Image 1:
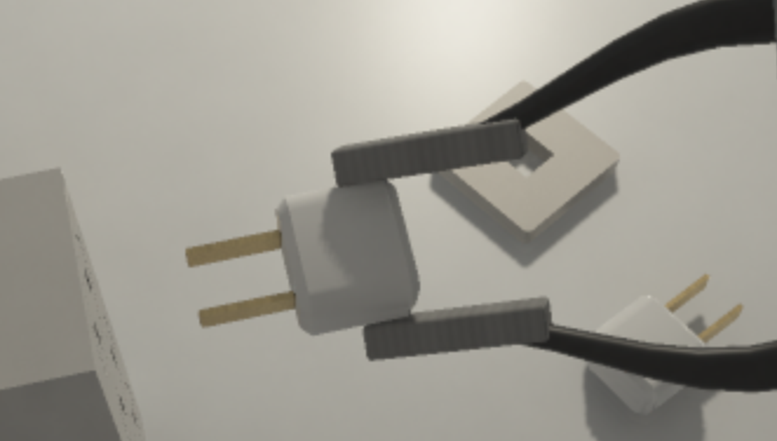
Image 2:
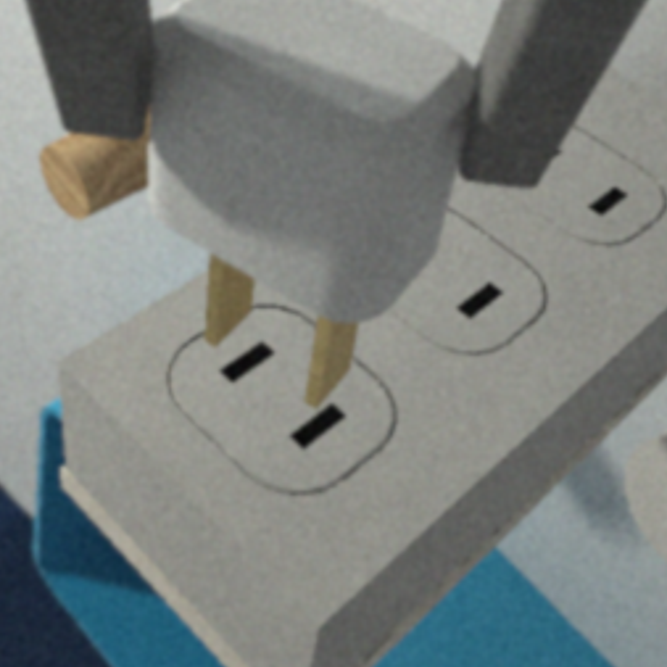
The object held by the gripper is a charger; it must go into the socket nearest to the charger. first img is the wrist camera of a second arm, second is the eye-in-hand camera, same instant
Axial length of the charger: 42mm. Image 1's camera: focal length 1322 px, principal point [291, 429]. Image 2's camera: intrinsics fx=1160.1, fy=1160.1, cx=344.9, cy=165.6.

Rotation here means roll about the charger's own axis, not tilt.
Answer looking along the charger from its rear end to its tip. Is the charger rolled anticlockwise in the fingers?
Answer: No
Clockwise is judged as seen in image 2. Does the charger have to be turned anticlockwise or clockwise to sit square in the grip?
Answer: Anticlockwise
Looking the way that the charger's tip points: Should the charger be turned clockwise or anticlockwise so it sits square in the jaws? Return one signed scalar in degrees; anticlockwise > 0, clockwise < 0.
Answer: 30
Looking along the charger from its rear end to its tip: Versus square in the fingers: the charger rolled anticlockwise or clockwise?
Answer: Clockwise
